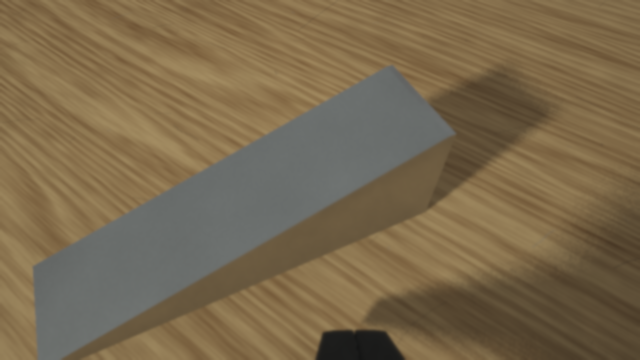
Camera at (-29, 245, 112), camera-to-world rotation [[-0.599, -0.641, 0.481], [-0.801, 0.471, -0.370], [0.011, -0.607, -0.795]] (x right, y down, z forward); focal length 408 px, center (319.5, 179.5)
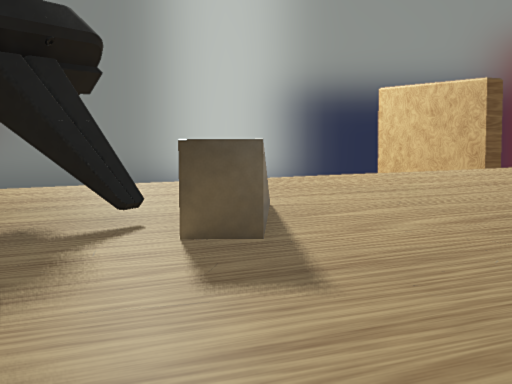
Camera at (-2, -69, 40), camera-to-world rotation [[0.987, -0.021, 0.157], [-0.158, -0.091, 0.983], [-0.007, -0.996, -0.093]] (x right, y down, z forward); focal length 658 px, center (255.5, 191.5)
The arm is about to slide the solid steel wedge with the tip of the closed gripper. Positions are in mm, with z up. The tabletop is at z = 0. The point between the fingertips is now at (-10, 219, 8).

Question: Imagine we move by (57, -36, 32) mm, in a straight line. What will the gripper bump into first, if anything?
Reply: The solid steel wedge
